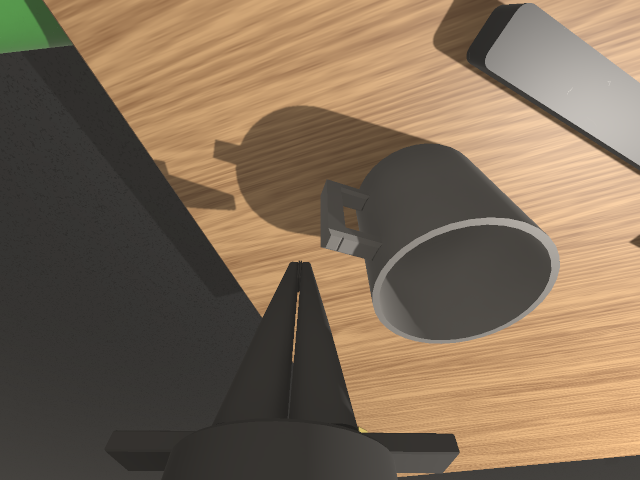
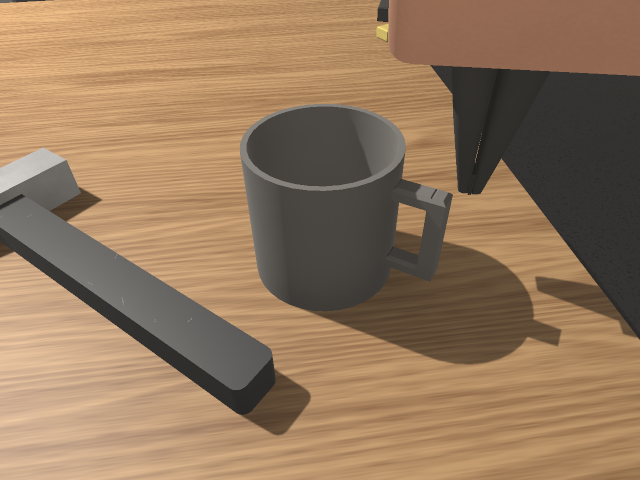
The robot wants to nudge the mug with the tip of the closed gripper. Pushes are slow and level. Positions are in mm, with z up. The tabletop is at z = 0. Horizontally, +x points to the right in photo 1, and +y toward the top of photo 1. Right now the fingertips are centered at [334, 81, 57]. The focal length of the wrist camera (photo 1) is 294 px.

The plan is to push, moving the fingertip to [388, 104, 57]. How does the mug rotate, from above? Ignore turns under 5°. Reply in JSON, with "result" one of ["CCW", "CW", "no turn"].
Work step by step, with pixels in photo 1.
The push goes from [300, 268] to [398, 236].
In photo 1, it goes mostly right.
The center of mass is at [422, 229]. Projected to the push's height, it's at [432, 250].
The push's line passes above the center of mass.
Pushing right, above the center of mass, turns it clockwise.
Answer: {"result": "CW"}
